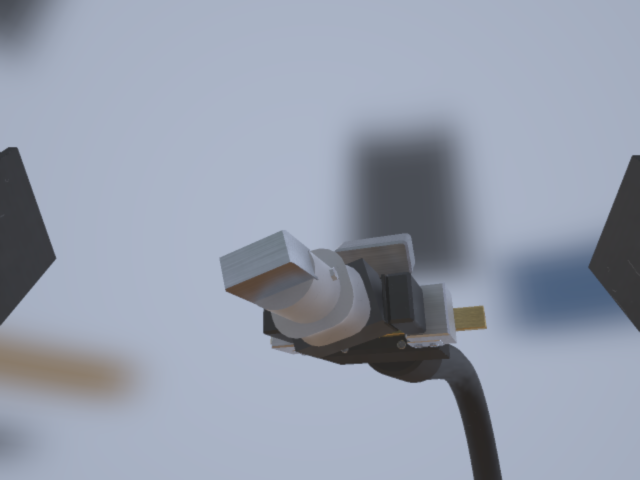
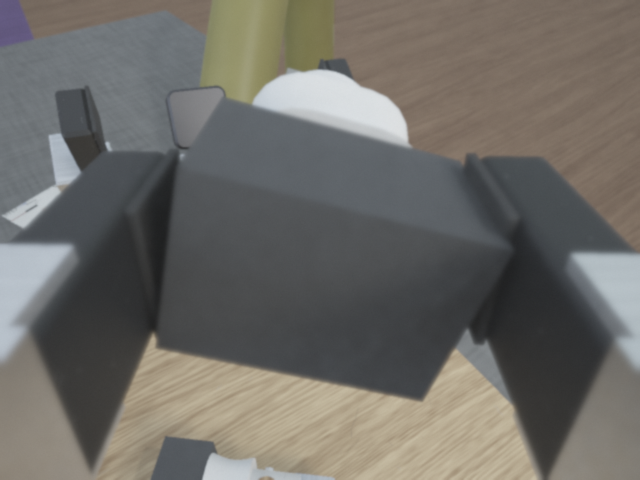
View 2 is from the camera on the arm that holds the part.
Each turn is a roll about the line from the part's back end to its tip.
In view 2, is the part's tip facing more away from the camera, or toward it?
away

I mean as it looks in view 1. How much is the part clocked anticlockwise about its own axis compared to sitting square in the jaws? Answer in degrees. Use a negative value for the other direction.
15
